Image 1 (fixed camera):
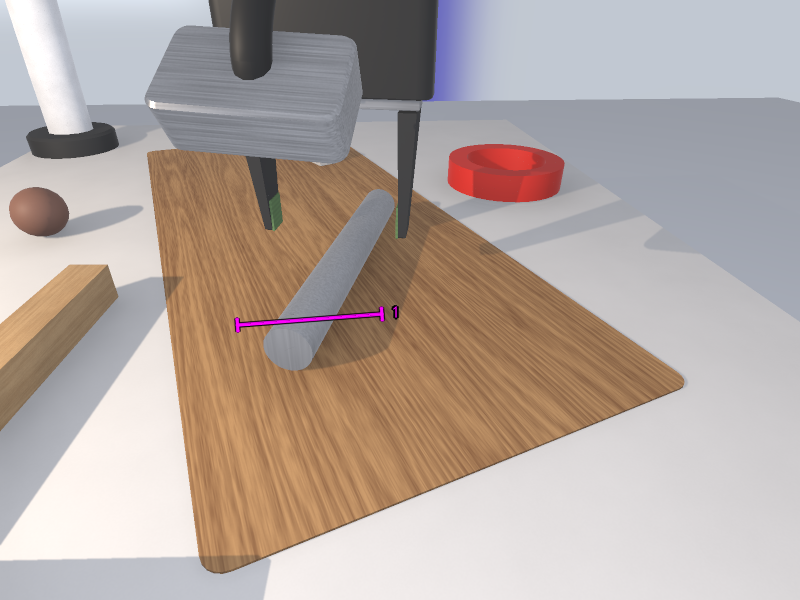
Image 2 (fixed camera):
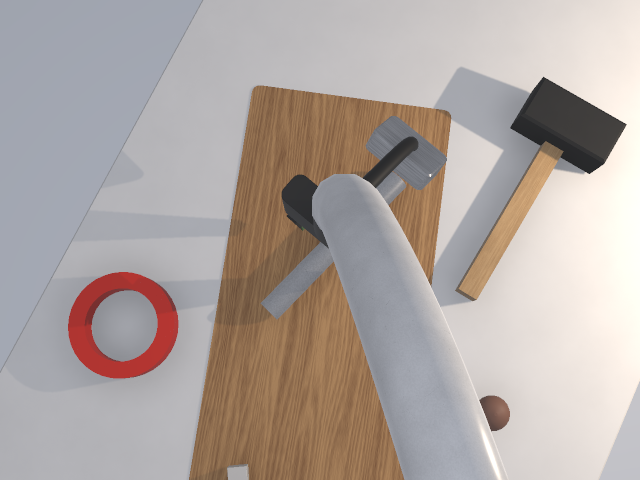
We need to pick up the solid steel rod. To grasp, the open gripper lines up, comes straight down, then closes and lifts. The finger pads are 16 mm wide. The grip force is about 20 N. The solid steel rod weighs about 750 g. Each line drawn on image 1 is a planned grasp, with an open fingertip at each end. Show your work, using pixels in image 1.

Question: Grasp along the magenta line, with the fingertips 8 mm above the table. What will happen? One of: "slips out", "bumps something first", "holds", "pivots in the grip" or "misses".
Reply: Open fingertips: (237, 325) and (381, 313)
Way in: clear.
The fingers overlap it by 17 mm from their tips.
Width at the pads: 31 mm
Once gripped, the pads press on it about 20° from head-on.
Weight: about 750 g
Center of mass: (345, 257), 67 mm horizontally from the middle of where it's gripped
That's more twist than the pads can resist.
Answer: pivots in the grip
